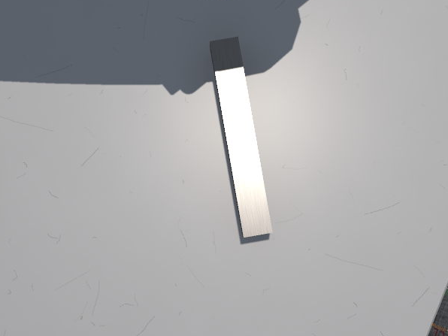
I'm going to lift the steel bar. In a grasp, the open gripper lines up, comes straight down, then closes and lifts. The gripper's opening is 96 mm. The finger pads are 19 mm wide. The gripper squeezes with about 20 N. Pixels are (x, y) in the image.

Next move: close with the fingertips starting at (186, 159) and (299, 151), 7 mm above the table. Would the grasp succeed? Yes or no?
Yes
